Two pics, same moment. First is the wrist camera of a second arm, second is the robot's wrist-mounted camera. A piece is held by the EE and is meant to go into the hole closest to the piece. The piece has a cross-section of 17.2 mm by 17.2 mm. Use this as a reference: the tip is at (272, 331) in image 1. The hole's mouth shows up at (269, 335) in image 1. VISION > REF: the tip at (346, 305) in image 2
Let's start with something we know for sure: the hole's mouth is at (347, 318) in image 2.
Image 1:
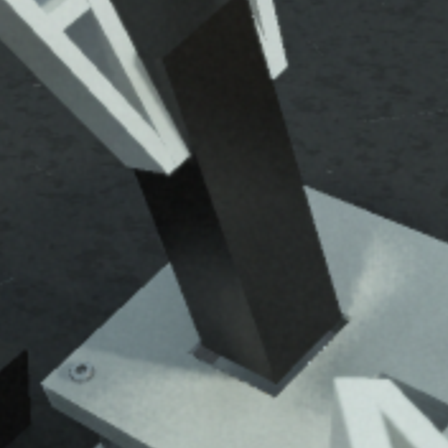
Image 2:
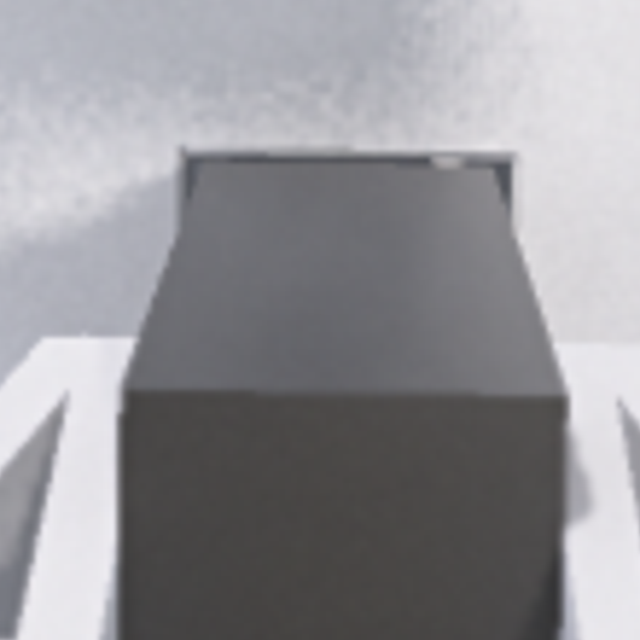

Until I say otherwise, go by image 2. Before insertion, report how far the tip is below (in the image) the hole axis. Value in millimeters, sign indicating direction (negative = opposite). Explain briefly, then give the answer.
Tip at (346, 305), hole at (347, 318)
Gap along the axis ≈ 1.6 mm
Pushed straight in, it lands at (346, 300)
Its miss has a component of 17.6 px toward the top of the picture
Scale that way ≈ 16.2 px/mm
Offset = 17.6 / 16.2 = 1.1 mm
Answer: -1.1
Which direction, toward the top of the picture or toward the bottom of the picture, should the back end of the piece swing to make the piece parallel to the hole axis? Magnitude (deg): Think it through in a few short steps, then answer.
Tip at (346, 305)
50 mm back along its center line: (343, 505)
If it were straight, that would be at (344, 509)
The difference has a component of 4.2 px toward the top of the picture
At about 22.07 px/mm, that's 4.2 / 22.07 = 0.2 mm
Its back end leans asin(0.2 / 50) = 0° that way
Answer: 0 degrees
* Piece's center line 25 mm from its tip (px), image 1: (235, 224)
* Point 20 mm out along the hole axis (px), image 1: (239, 251)
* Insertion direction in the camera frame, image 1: [0.25, 0.67, 0.70]
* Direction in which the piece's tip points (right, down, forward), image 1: [0.25, 0.66, 0.70]
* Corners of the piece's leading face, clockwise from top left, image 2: (204, 161), (492, 166), (486, 445), (202, 442)
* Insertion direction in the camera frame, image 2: [-0.06, -0.18, 0.98]
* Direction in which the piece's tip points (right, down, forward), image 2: [-0.06, -0.18, 0.98]
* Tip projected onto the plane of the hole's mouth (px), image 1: (274, 337)
